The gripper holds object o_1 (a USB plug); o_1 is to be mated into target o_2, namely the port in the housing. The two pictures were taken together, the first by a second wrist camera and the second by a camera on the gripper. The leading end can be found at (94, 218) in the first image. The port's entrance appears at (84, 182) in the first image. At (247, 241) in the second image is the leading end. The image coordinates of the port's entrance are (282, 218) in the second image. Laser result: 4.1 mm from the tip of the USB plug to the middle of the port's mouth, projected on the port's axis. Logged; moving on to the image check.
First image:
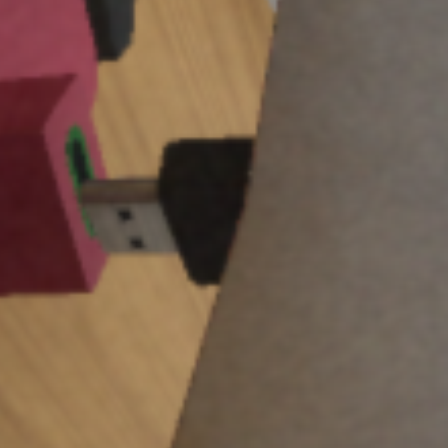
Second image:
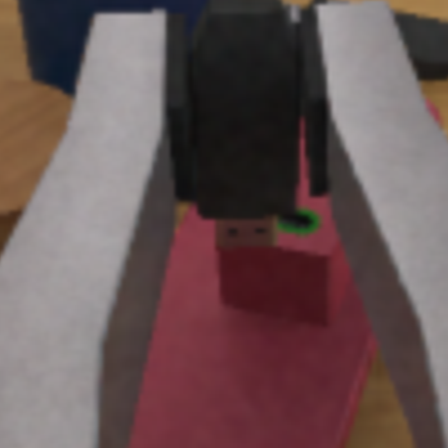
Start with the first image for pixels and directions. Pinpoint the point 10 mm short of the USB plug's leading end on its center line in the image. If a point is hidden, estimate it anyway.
(215, 214)
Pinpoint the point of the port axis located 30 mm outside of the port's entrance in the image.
(425, 158)
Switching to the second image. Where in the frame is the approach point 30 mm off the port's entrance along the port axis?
(275, 51)
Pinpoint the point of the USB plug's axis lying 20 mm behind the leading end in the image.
(246, 131)
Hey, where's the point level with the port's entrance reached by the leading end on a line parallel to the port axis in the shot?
(248, 262)
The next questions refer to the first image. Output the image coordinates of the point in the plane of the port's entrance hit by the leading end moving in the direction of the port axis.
(47, 220)
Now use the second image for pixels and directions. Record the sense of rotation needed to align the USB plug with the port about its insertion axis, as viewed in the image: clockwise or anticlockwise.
clockwise
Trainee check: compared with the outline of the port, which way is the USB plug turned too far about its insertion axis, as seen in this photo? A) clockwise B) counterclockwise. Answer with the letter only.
B
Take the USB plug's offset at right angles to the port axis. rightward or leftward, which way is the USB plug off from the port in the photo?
leftward
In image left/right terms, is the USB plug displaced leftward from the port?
Yes
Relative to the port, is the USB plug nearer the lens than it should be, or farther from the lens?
Nearer
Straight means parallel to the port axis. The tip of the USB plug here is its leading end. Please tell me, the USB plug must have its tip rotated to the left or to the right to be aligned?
To the right.
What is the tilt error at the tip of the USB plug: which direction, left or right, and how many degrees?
Left, 2°
